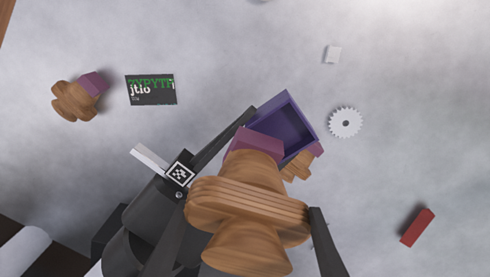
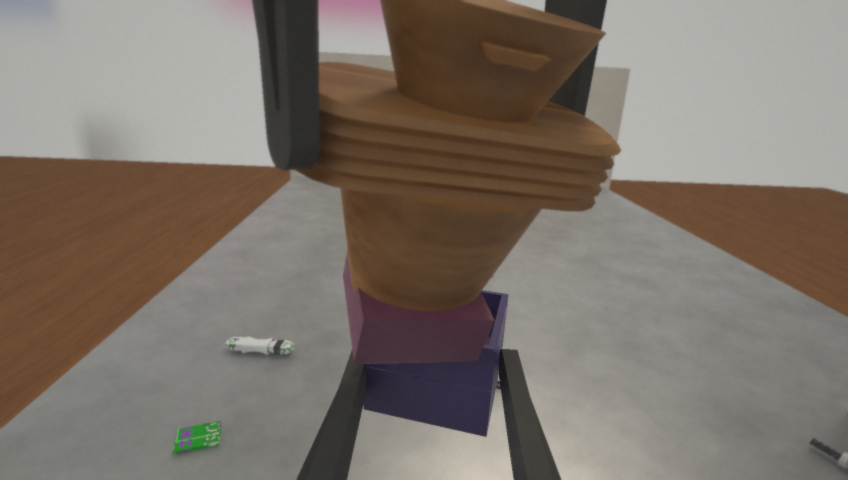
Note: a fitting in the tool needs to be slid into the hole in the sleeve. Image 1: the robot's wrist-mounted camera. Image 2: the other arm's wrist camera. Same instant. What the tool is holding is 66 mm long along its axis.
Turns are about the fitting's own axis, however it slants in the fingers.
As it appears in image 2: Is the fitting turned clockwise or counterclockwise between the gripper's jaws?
clockwise
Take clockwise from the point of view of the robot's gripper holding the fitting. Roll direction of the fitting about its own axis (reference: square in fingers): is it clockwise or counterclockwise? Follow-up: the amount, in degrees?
clockwise, 21.3°
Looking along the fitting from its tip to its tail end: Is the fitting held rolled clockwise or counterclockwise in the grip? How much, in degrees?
counterclockwise, 21.3°
